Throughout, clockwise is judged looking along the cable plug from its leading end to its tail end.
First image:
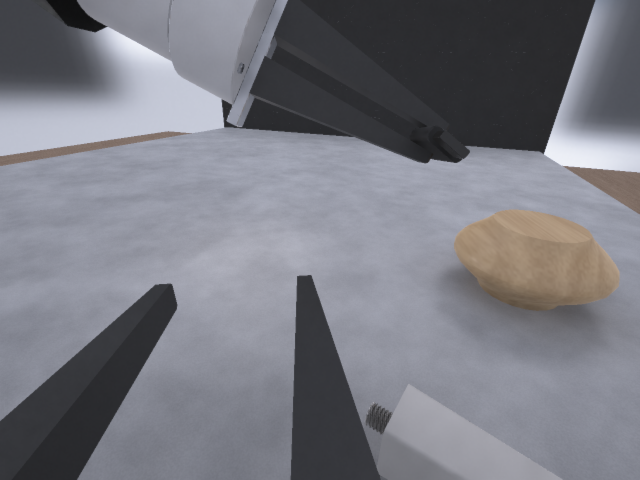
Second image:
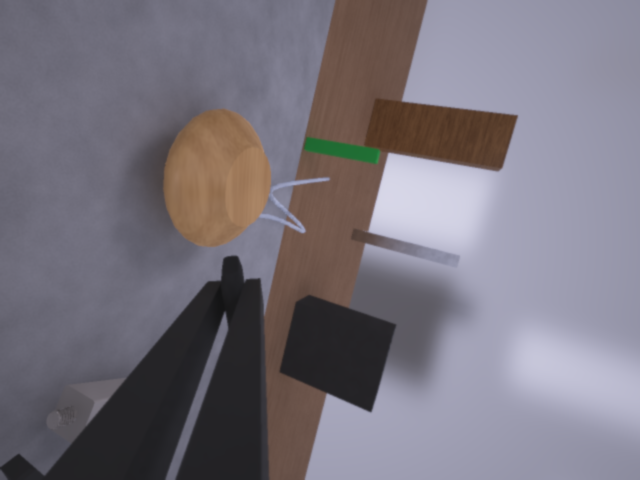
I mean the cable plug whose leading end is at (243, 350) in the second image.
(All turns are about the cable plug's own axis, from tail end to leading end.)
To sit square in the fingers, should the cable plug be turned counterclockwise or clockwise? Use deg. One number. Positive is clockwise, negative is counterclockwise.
-10

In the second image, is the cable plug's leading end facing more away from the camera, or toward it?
away
